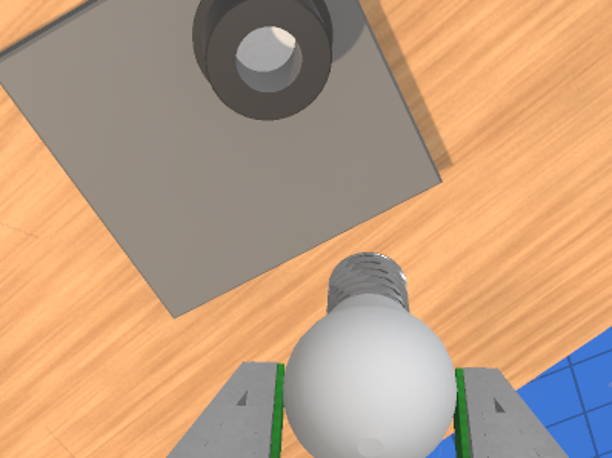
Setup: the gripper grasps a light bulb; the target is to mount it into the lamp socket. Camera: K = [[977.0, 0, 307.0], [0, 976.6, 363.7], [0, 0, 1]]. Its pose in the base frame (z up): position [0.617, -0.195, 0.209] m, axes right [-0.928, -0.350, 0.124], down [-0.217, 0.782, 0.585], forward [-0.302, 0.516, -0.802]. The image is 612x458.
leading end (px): (367, 284)
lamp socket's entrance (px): (269, 60)
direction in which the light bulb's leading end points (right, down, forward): [0.04, -0.59, 0.80]
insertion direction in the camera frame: [-0.12, -0.58, 0.80]
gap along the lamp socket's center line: 65.8 mm
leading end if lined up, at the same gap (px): (312, 216)
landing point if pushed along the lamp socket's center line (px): (311, 116)
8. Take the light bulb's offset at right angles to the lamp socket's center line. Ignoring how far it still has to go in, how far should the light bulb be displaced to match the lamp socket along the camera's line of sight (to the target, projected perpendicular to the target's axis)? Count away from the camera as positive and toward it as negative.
-13.7 mm
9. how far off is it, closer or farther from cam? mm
farther, 13.7 mm
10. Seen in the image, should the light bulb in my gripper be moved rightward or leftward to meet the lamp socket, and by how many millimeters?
Leftward, 4.7 mm
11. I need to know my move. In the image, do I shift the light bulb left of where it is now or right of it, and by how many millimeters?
Left of it, 4.7 mm
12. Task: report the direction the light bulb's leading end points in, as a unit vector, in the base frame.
[-0.15, -0.06, -0.99]
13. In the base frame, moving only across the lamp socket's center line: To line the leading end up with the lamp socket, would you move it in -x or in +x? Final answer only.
+x
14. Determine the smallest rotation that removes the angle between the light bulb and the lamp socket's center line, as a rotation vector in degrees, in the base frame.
[4, -9, 0]
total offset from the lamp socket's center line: 14.5 mm
